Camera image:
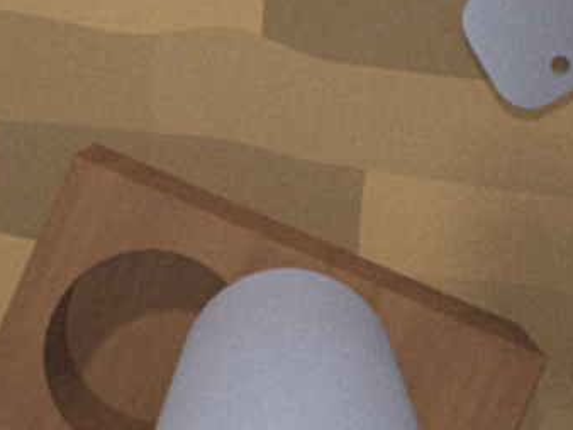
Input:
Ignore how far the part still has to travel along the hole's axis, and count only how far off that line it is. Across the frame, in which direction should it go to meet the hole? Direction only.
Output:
left
